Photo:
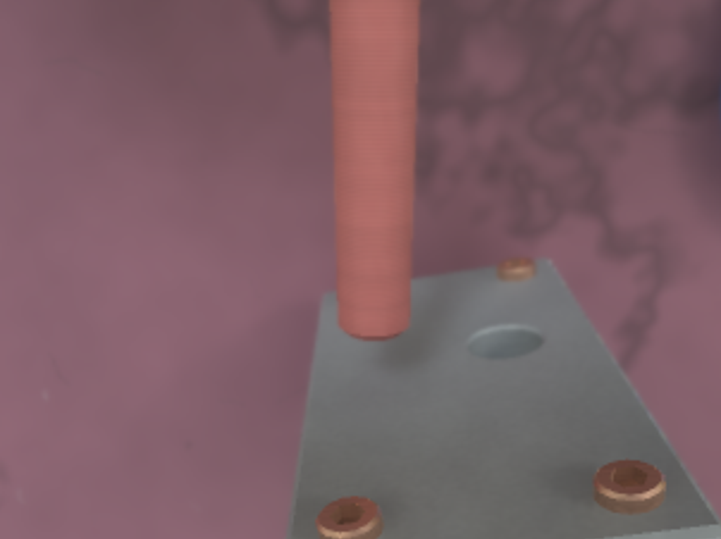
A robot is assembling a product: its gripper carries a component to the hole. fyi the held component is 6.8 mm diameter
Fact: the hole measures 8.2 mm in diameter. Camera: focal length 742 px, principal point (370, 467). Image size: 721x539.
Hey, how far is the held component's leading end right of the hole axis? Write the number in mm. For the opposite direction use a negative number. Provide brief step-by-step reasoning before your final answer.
Tip at (373, 330), hole at (504, 341)
Gap along the axis ≈ 7.9 mm
Pushed straight in, it lands at (386, 402)
Its miss has a component of 124.7 px left
Scale that way ≈ 9.53 px/mm
Offset = 124.7 / 9.53 = 13.1 mm
So: -13.1

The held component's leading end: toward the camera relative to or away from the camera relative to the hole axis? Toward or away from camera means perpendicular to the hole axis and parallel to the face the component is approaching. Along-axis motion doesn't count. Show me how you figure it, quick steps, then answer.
Tip at (373, 330), hole at (504, 341)
Gap along the axis ≈ 7.9 mm
Pushed straight in, it lands at (386, 402)
Its miss has a component of 45.7 px toward the camera
Scale that way ≈ 4.19 px/mm
Offset = 45.7 / 4.19 = 10.9 mm
So: Toward

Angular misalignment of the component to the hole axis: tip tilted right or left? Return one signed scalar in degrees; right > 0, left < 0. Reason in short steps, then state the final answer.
Tip at (373, 330)
20 mm back along its center line: (374, 96)
If it were straight, that would be at (334, 100)
The difference has a component of 40.2 px right
At about 12.43 px/mm, that's 40.2 / 12.43 = 3.2 mm
Its rear end leans asin(3.2 / 20) = 9° that way, so its tip points left
So: -9
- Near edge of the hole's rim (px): (509, 356)
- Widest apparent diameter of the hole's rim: 75 px
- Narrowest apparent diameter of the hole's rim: 31 px
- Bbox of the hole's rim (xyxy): [467, 326, 542, 357]
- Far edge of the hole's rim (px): (500, 326)
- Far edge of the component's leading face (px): (374, 320)
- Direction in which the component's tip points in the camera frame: [0.00, 0.84, 0.54]
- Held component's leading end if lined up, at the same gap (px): (500, 272)
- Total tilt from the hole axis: 9°
